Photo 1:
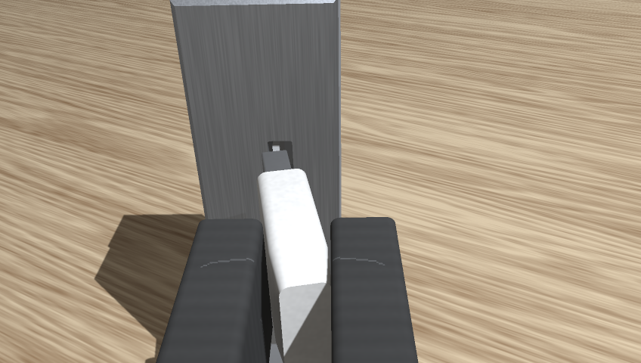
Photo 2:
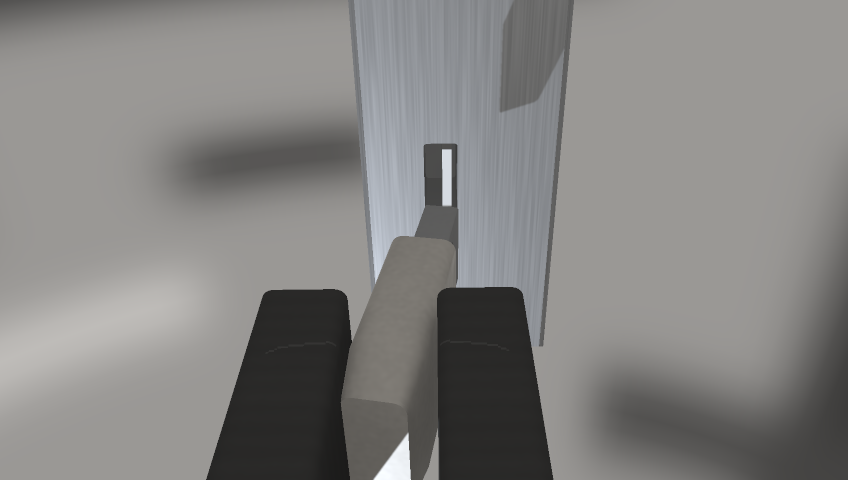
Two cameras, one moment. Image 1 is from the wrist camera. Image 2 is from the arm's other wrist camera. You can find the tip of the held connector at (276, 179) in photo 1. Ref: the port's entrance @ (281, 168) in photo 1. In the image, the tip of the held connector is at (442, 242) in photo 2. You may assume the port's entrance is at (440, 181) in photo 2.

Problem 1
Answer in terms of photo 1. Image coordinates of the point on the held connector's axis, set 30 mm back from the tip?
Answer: (299, 292)
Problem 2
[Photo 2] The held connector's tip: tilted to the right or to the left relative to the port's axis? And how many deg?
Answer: right, 11°
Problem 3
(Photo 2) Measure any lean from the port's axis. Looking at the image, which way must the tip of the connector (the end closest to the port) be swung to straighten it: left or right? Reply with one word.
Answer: left
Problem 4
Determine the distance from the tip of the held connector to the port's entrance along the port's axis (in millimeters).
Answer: 10.1 mm
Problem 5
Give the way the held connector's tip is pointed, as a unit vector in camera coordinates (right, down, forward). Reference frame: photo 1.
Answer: [-0.17, -0.52, 0.84]
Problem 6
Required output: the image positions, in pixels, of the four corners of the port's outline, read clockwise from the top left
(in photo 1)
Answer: (267, 141), (292, 140), (295, 193), (271, 194)
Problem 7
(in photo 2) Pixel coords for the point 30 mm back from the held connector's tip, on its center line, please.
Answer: (393, 403)
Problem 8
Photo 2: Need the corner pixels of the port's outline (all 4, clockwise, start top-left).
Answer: (423, 143), (457, 143), (457, 217), (425, 217)
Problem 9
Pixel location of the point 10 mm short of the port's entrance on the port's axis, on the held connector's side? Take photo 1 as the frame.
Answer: (277, 196)
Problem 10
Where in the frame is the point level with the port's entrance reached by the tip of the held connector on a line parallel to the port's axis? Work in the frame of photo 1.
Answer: (280, 151)
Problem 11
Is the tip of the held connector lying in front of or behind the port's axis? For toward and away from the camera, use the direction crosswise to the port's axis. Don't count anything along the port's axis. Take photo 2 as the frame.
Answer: behind
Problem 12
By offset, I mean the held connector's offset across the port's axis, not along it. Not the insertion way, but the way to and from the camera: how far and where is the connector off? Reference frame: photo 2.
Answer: 3.8 mm too far from the camera
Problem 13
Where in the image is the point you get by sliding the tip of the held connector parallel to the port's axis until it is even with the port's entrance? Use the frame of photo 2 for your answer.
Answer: (441, 203)
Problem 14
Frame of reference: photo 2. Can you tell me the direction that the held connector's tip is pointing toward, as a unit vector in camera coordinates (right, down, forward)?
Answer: [0.19, -0.56, 0.80]
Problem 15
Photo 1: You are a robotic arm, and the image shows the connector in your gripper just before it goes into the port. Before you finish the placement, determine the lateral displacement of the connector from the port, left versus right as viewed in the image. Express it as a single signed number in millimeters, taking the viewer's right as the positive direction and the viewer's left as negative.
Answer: -0.7 mm
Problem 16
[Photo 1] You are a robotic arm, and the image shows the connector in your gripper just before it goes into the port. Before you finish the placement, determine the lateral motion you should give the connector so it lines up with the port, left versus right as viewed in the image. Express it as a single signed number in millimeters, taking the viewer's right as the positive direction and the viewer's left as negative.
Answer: +0.7 mm
